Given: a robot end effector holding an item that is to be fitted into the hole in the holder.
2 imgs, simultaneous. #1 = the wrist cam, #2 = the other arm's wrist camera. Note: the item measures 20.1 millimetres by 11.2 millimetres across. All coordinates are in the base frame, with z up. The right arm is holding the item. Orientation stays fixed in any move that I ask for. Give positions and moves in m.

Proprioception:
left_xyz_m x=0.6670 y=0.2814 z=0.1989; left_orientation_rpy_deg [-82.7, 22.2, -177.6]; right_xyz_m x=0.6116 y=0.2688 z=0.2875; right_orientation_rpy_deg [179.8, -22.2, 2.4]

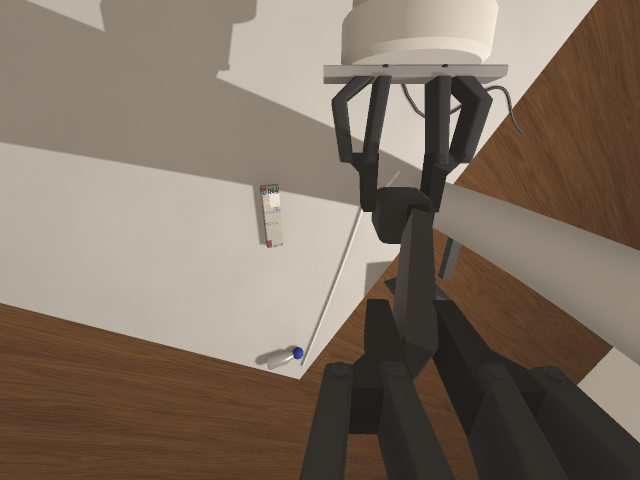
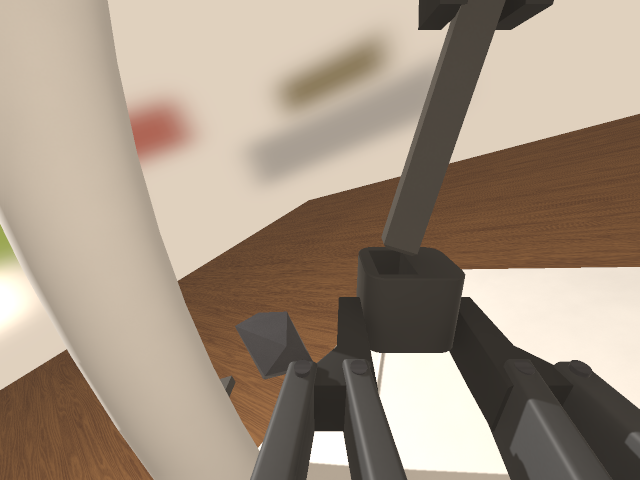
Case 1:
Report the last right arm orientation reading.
[179.8, -22.2, 2.4]
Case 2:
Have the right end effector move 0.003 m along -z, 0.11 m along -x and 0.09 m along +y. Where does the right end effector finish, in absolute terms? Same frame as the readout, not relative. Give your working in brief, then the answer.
Now at x=0.6116 y=0.2688 z=0.2875
Move by x=-0.1100 y=0.0900 z=-0.0030
x: 0.6116 - 0.1100 = 0.5016
y: 0.2688 + 0.0900 = 0.3588
z: 0.2875 - 0.0030 = 0.2845
Answer: x=0.5016 y=0.3588 z=0.2845
